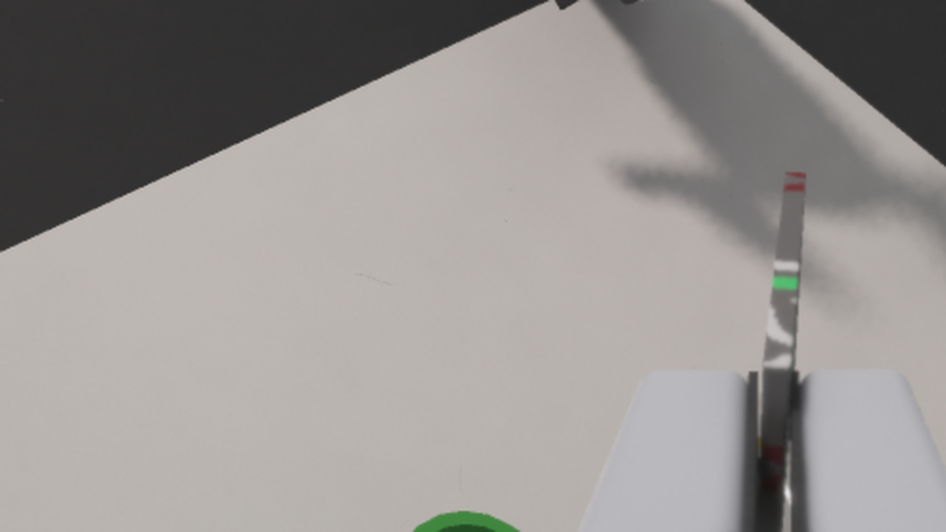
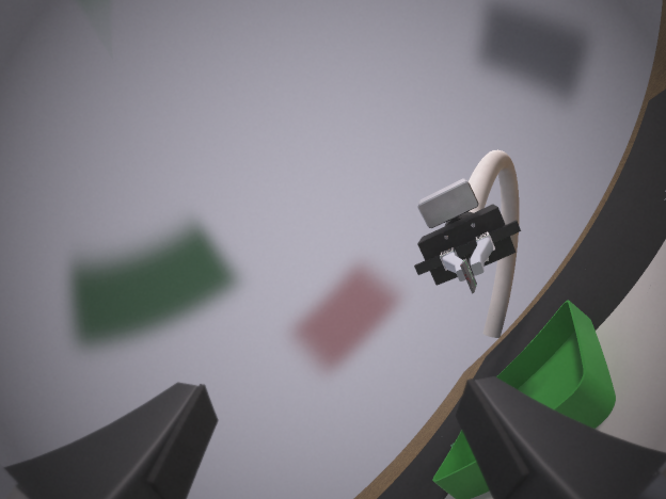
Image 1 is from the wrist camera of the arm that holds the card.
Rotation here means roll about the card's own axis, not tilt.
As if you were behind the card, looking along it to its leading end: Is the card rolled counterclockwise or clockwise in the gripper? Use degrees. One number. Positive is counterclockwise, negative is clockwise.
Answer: -3
